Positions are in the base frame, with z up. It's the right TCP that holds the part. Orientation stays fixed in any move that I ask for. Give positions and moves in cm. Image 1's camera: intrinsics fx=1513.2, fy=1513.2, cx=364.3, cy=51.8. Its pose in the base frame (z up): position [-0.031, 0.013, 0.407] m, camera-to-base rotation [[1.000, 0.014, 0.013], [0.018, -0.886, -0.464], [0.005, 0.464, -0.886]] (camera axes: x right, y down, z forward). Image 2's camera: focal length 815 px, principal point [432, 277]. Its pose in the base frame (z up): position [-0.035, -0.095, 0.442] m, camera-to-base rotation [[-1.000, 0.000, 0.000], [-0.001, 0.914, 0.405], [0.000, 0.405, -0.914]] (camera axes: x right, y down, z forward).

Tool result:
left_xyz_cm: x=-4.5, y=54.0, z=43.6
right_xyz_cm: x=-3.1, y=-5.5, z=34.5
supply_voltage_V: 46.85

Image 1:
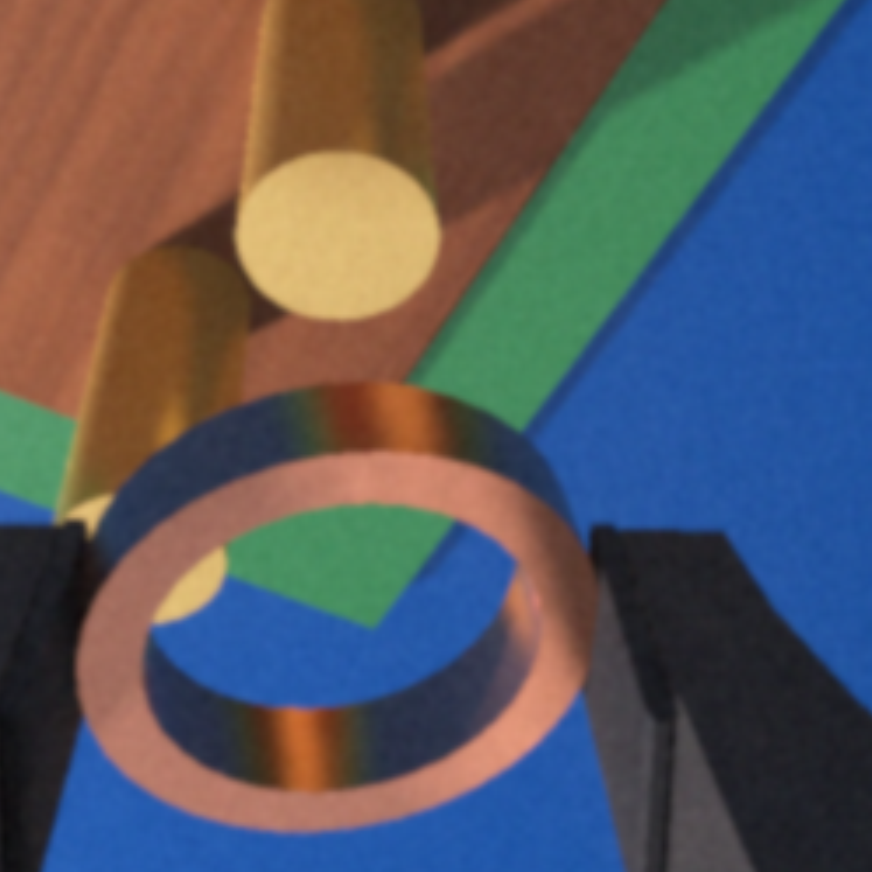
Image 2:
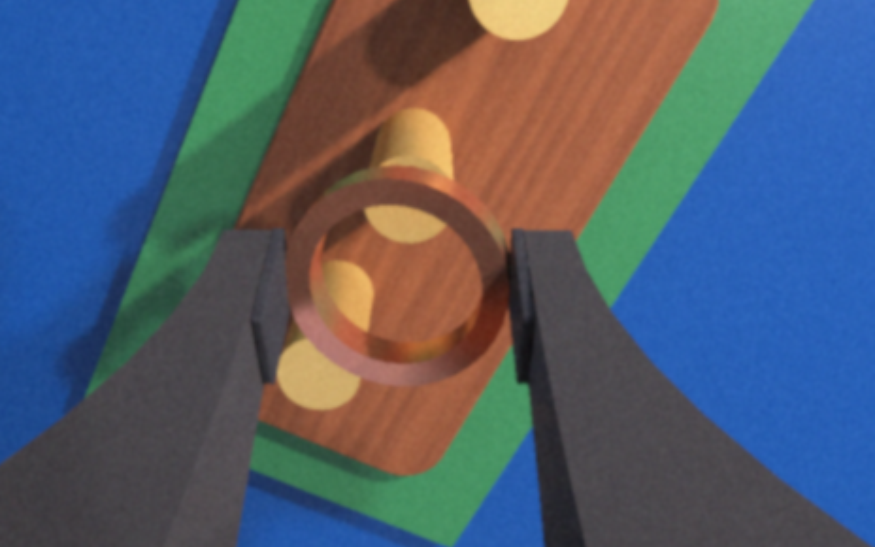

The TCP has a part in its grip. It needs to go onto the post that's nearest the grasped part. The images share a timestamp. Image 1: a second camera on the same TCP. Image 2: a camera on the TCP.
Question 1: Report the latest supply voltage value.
46.85 V

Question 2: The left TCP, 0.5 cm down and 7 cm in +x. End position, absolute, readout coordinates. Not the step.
x=2.5, y=54.0, z=43.1
